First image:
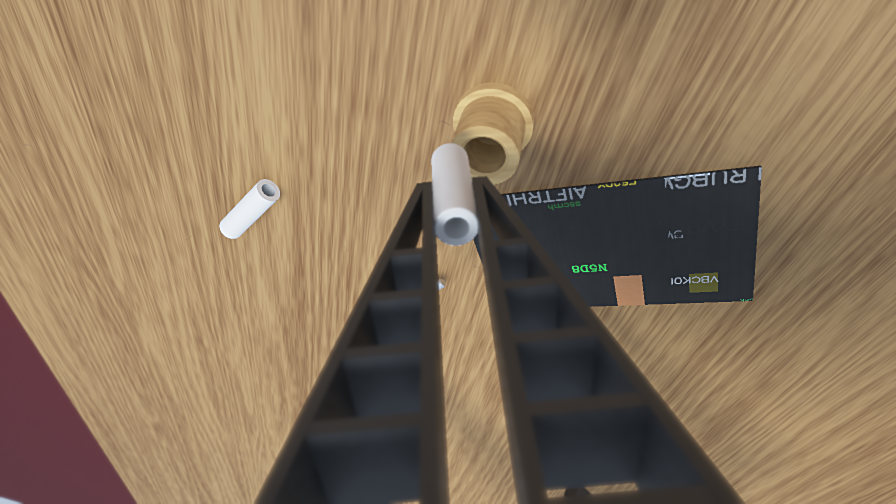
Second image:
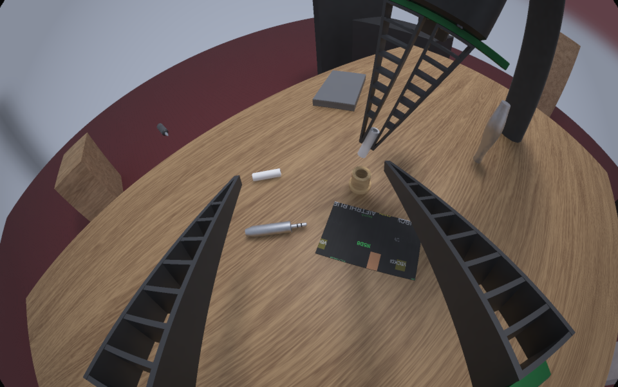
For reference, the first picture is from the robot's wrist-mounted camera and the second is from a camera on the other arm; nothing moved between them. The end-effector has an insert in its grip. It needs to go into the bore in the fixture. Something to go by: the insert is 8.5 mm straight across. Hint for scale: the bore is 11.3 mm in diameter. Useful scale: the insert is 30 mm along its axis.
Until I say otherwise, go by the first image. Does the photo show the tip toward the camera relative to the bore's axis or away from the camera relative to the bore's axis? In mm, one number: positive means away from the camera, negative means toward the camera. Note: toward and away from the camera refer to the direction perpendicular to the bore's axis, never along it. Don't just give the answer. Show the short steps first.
The first image: tip at (449, 160), bore at (483, 157)
The second image: tip at (361, 154), bore at (361, 172)
Let g be the gap along the axis, d the offset away from the first image's camera, and s the offset to the right in the first image
s ≈ -7.7 mm
In the first image it looks 2.6 mm out along the axis: 0.6 g + 0.8 d + 0.03 s = 2.6
In the second image it looks 16.6 mm out along the axis: 0.67 g - 0.6 d - 0.43 s = 16.6
Solving: g = 13.8 mm, d = -6.8 mm
So: -6.8

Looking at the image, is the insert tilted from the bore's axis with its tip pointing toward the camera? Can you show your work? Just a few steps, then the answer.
Tip at (449, 160)
20 mm back along its center line: (454, 203)
If it were straight, that would be at (430, 216)
The difference has a component of 16.6 px toward the camera
At about 3.57 px/mm, that's 16.6 / 3.57 = 4.6 mm
Its tail end leans asin(4.6 / 20) = 13° that way, so its tip points away from the camera
So: no

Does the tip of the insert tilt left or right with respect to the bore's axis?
left
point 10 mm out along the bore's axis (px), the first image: (477, 181)
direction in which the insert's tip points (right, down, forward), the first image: [-0.03, -0.56, 0.83]
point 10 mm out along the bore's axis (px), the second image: (362, 165)
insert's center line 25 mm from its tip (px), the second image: (373, 134)
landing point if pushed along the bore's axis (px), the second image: (360, 165)
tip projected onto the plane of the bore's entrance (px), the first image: (461, 128)

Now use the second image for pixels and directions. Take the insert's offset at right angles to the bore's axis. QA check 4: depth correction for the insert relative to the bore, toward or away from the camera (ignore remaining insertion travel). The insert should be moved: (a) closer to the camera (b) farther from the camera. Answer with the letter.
a

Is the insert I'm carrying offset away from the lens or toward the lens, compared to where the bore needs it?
It's offset away from the lens.
